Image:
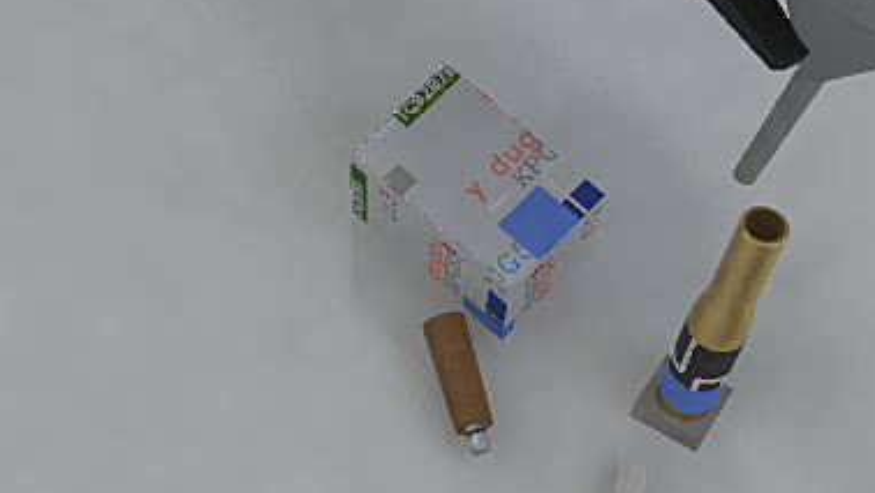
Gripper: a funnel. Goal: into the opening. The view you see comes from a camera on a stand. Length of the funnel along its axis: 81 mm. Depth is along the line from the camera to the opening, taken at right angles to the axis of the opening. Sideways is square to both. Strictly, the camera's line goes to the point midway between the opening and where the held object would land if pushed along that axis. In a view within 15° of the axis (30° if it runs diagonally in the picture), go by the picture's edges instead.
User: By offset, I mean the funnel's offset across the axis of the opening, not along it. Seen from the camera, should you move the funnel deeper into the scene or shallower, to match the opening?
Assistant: Shallower
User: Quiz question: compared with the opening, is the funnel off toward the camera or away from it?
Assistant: Away from it
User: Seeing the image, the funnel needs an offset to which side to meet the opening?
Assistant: The right
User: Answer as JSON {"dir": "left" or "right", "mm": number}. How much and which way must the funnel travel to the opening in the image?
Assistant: {"dir": "right", "mm": 9.7}
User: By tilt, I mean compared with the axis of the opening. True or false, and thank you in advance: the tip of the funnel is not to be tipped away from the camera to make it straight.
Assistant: False
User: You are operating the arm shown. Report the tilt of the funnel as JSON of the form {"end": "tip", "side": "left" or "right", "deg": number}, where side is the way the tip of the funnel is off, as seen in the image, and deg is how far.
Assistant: {"end": "tip", "side": "left", "deg": 8}
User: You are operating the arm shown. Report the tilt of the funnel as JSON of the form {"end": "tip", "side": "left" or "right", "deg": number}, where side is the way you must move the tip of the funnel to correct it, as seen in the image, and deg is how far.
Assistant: {"end": "tip", "side": "right", "deg": 8}
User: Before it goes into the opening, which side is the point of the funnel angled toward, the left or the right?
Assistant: It's angled toward the left.
